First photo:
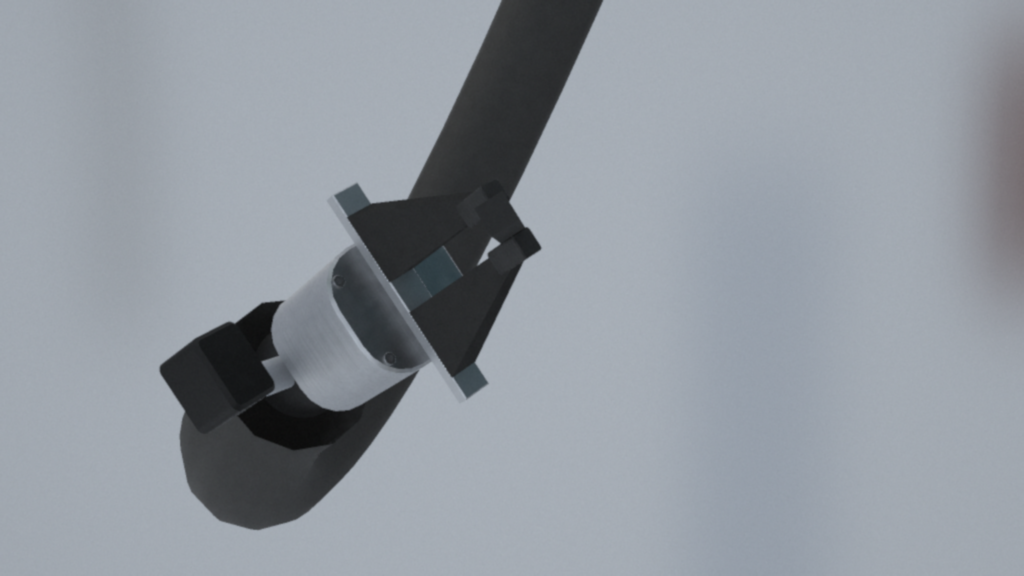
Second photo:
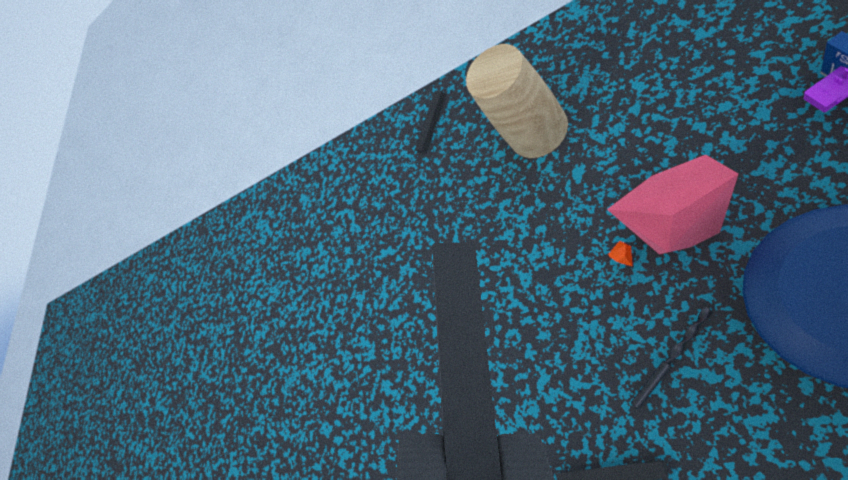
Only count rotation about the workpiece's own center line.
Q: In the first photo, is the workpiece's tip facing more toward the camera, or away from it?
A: Toward
